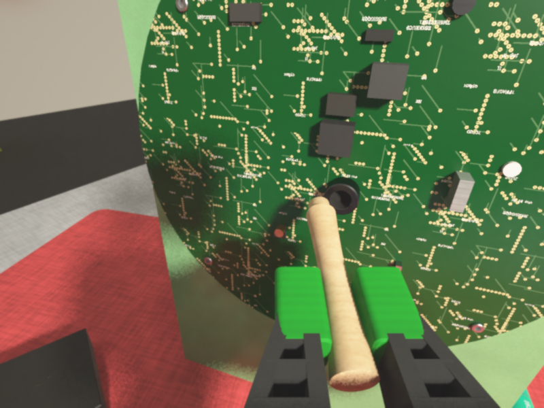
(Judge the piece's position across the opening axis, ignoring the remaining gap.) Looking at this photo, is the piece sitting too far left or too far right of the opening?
It's sitting too far left.

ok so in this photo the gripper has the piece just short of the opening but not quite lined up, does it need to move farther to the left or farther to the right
farther to the right

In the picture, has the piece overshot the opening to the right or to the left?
It has overshot to the left.

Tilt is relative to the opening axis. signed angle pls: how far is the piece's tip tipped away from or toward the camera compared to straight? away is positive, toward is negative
-5°

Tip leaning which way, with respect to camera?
Toward the camera.

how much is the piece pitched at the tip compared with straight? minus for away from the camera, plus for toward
+5°

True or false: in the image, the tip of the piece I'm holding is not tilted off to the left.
False

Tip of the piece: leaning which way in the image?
Left
